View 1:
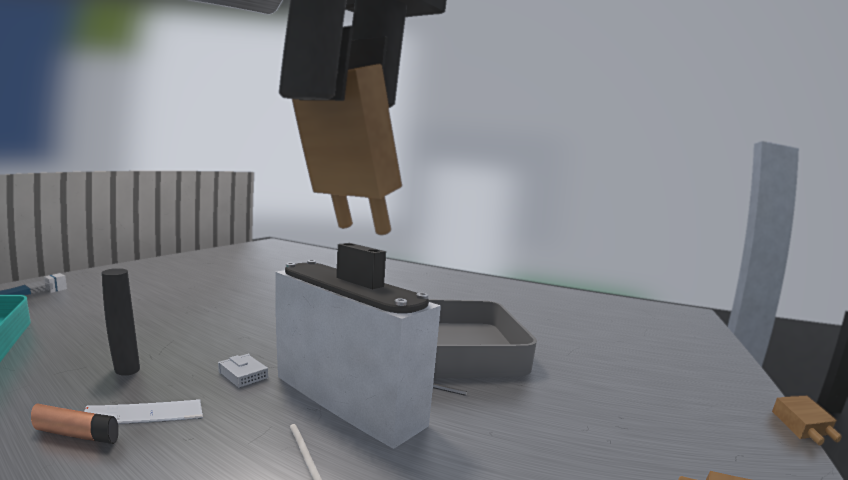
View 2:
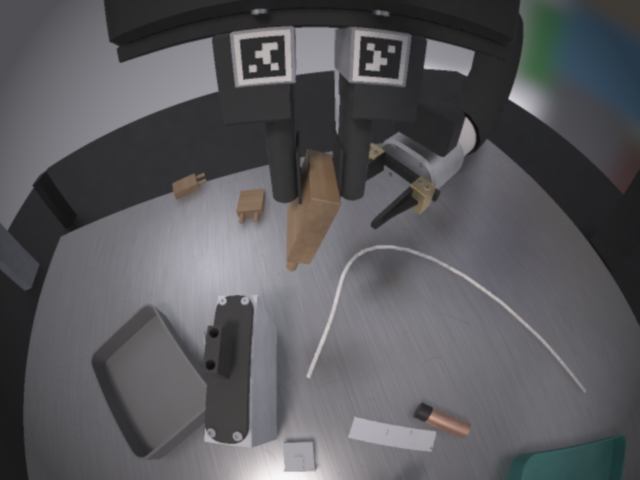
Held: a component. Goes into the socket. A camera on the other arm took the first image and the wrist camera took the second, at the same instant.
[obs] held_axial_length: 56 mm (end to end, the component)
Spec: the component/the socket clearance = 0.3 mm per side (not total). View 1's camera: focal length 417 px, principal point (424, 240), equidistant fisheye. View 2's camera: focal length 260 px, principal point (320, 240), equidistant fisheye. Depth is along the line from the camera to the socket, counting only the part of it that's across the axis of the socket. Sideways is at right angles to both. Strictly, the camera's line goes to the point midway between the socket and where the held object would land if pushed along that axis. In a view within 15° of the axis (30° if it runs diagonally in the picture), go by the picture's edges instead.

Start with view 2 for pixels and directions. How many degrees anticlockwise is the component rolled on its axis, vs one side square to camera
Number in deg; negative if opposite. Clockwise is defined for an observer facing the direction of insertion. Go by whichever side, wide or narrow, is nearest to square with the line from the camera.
18
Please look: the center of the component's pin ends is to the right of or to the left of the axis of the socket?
right
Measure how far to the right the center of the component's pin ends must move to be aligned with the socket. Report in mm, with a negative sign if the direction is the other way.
-66.4
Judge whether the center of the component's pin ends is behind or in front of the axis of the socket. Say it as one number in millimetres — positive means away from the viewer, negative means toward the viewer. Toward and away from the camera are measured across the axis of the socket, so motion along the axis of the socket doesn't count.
13.9
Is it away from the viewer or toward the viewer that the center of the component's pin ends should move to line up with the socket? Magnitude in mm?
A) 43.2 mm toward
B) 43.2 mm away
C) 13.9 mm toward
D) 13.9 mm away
C
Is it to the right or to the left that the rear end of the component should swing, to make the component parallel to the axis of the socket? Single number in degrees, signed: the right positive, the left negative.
-17
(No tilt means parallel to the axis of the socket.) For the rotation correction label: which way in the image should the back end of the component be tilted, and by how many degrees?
Left, 17°
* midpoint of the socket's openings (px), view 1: (361, 247)
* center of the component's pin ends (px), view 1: (364, 229)
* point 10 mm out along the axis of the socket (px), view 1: (362, 228)
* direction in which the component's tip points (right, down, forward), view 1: [0.15, 0.90, 0.42]
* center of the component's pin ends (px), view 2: (290, 252)
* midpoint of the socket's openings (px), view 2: (212, 348)
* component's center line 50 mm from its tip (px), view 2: (318, 183)
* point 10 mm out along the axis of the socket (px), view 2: (204, 343)
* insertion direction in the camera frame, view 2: [0.05, 0.63, 0.78]
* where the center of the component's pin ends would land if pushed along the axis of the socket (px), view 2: (295, 271)
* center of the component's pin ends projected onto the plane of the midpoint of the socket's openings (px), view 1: (361, 280)
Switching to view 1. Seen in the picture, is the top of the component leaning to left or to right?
left
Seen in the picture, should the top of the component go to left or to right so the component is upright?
right
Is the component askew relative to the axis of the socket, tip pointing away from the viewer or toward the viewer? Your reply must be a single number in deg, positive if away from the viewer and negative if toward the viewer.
15
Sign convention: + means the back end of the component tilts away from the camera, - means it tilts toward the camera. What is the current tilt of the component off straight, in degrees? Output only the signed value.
-15
